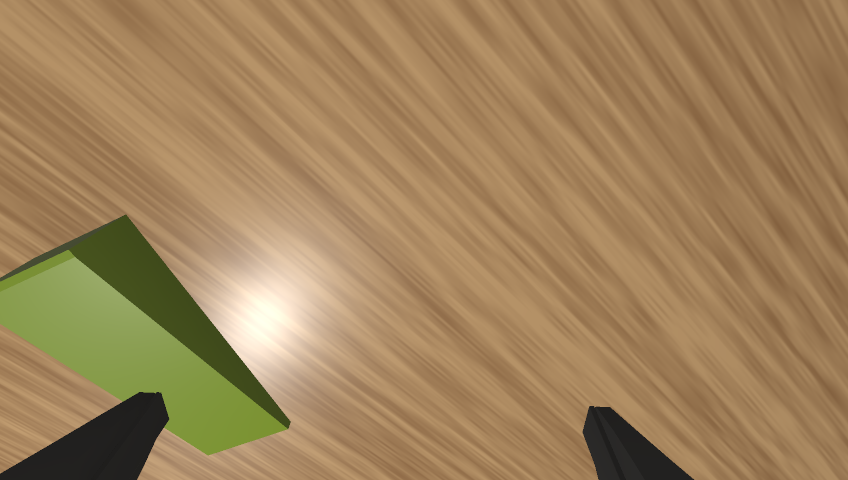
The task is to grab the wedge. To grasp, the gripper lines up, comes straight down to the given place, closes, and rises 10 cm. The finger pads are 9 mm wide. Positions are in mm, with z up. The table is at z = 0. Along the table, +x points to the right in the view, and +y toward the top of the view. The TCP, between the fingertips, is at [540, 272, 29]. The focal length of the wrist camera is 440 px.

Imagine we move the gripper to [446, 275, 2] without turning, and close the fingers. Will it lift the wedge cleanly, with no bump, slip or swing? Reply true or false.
true
